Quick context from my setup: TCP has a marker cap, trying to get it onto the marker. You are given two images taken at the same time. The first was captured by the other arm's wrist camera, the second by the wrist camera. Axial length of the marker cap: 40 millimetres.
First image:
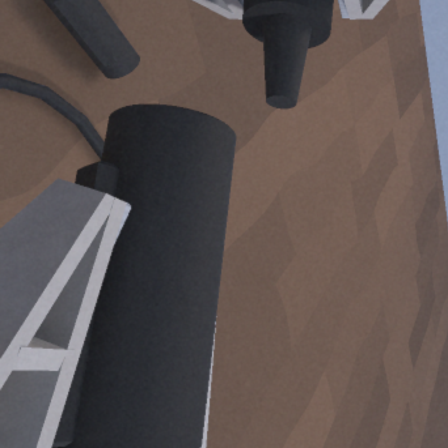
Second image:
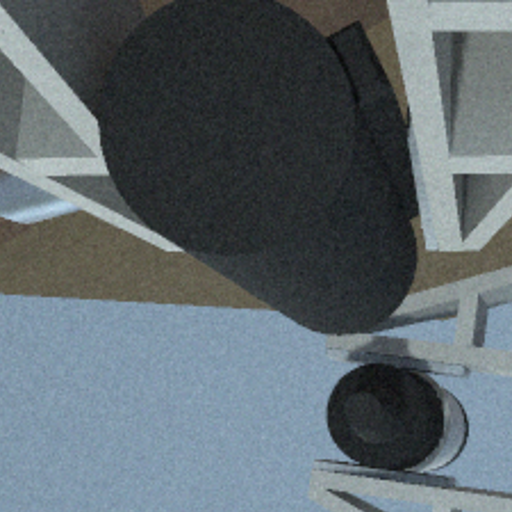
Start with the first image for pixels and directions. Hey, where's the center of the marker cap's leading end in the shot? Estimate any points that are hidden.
[175, 128]

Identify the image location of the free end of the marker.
[281, 102]

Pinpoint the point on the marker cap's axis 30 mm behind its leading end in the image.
[141, 360]

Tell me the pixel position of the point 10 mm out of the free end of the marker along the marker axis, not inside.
[275, 176]

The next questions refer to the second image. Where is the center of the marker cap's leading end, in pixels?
[338, 255]

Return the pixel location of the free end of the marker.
[362, 411]

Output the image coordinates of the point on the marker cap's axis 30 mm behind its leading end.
[265, 169]

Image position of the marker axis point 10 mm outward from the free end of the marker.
[347, 407]

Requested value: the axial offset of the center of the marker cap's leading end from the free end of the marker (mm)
2.0 mm

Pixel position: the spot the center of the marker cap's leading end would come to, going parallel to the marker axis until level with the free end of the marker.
[341, 258]

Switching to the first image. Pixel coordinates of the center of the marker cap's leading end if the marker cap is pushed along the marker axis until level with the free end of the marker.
[176, 114]

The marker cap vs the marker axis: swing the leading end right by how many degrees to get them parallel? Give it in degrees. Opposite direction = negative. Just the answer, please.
-1

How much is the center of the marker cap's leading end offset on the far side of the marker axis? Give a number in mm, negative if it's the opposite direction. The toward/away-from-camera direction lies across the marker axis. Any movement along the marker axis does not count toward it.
8.6

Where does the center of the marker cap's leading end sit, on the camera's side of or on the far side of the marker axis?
far side

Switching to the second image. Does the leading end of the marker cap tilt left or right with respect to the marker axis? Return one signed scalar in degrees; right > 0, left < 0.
0

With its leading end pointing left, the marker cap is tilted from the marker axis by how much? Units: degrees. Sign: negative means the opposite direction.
0
